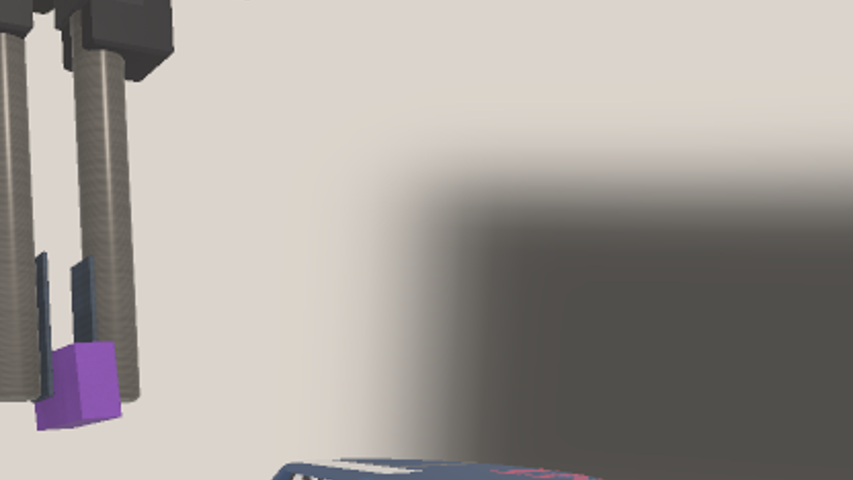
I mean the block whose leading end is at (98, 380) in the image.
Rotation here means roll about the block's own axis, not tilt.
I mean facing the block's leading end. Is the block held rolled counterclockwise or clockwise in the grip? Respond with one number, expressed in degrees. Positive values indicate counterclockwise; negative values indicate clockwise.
4.3
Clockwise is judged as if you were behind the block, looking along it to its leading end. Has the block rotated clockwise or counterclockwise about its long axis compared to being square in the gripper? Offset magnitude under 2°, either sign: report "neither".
clockwise
